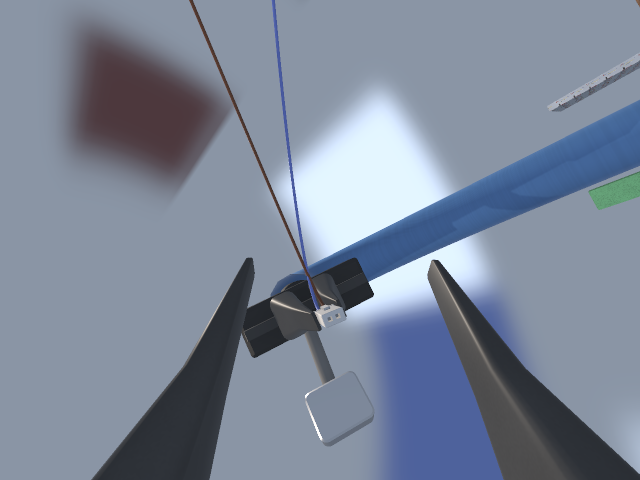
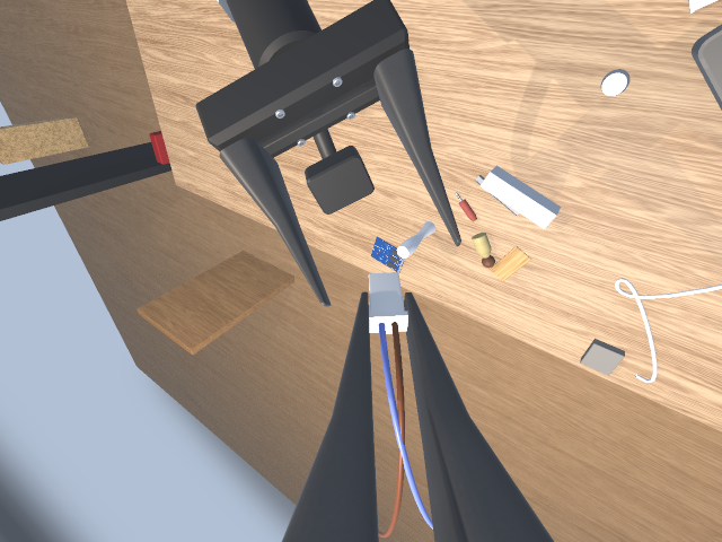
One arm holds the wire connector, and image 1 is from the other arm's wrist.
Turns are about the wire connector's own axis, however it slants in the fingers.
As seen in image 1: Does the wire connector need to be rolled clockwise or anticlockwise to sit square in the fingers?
anticlockwise
